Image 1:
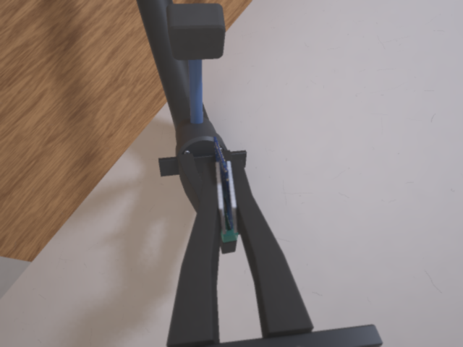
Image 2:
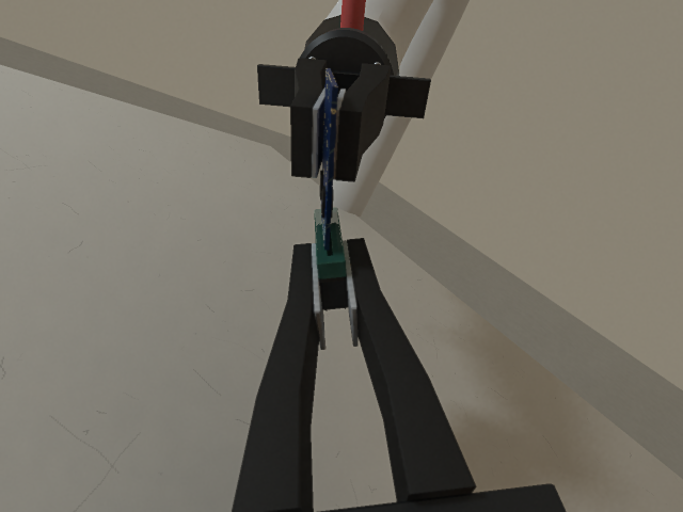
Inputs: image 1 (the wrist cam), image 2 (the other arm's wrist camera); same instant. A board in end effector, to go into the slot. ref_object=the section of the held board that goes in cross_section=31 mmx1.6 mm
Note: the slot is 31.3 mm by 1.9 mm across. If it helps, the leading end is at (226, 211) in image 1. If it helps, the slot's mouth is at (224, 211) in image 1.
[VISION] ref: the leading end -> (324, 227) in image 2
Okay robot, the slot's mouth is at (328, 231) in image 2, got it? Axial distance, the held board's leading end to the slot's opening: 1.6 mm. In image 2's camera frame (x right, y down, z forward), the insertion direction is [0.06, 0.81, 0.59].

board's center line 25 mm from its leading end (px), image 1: (223, 187)
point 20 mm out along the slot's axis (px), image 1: (226, 192)
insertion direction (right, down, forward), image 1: [-0.07, 0.74, 0.67]
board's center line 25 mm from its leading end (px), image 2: (327, 166)
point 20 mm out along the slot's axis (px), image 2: (323, 184)
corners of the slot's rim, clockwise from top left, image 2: (323, 212), (328, 212), (333, 255), (327, 255)
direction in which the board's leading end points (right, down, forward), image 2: [-0.07, 0.81, 0.58]
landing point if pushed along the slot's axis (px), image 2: (324, 231)
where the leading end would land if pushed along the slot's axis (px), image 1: (226, 212)
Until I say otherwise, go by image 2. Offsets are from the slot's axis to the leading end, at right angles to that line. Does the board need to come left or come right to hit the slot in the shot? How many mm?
Right, 1.2 mm
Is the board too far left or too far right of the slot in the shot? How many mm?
Left, 1.2 mm
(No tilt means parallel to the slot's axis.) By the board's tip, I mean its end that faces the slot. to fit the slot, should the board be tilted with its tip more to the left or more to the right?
right
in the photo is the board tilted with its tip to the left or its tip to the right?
left
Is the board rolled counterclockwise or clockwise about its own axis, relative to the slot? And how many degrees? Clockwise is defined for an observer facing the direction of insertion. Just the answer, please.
0°
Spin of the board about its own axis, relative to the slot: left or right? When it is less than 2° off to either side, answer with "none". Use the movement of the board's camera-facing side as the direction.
none
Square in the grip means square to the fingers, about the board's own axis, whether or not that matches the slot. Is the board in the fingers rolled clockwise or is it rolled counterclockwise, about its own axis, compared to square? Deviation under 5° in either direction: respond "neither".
counterclockwise
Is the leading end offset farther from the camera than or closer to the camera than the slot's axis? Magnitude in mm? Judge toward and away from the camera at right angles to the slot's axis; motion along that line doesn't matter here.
0.8 mm farther
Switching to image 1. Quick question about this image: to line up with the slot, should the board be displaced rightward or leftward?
It should be displaced leftward.
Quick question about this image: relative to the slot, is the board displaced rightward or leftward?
It's displaced rightward.
